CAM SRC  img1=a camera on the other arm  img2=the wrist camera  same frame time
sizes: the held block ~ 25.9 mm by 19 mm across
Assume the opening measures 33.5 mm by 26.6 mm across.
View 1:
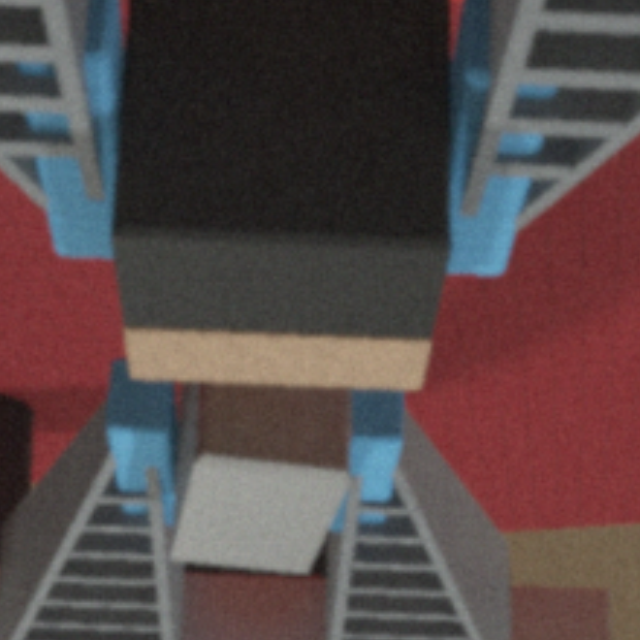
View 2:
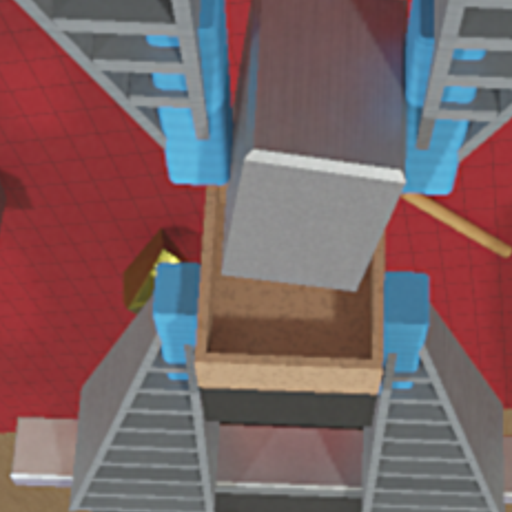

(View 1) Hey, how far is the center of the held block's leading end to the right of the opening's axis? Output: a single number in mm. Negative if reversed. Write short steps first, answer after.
Leading end at [277, 375], opening at [281, 232]
Gap along the axis ≈ 22.2 mm
Pushed straight in, it lands at [282, 265]
Its miss has a component of 1.6 px to the right
Scale that way ≈ 9.33 px/mm
Offset = 1.6 / 9.33 = 0.2 mm
=> 0.2

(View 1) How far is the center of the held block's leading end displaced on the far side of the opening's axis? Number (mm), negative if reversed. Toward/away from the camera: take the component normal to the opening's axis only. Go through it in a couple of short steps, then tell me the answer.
View 1: leading end at [277, 375], opening at [281, 232]
View 2: leading end at [291, 204], opening at [292, 264]
Let g be the gap along the axis, d the offset away from view 1's camera, and s the offset to the right in view 1
s ≈ 0.2 mm
In view 1 it looks 16.4 mm out along the axis: 0.59 g - 0.8 d = 16.4
In view 2 it looks 8.3 mm out along the axis: 0.53 g + 0.85 d + 0.02 s = 8.3
Solving: g = 22.2 mm, d = -4.1 mm
=> -4.1

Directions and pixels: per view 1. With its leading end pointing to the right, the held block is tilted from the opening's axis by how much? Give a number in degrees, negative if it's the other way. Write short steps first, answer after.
Leading end at [277, 375]
20 mm back along its center line: [251, 456]
If it were straight, that would be at [274, 454]
The difference has a component of 23.4 px to the left
At about 7.38 px/mm, that's 23.4 / 7.38 = 3.2 mm
Its back end leans asin(3.2 / 20) = 9° that way, so its leading end points to the right
=> 9
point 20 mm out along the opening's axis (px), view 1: [277, 336]
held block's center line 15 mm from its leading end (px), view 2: [310, 140]
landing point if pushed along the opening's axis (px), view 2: [291, 286]

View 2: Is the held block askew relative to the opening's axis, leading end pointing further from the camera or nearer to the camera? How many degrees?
further, 2 degrees

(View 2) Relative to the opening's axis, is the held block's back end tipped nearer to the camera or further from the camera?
nearer

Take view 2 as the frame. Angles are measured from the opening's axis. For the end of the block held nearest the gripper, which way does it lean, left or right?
right

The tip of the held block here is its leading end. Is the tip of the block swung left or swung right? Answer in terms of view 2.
It's swung left.
